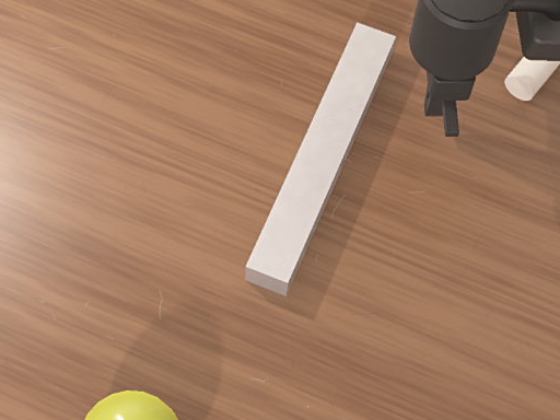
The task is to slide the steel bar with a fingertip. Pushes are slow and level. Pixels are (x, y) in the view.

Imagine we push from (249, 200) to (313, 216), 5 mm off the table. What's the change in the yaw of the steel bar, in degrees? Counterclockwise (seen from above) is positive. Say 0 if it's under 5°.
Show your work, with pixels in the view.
In the view, it goes mostly right.
The center of mass is at (322, 154).
The push's line passes below the center of mass.
Pushing right, below the center of mass, turns it counterclockwise.
Answer: 17
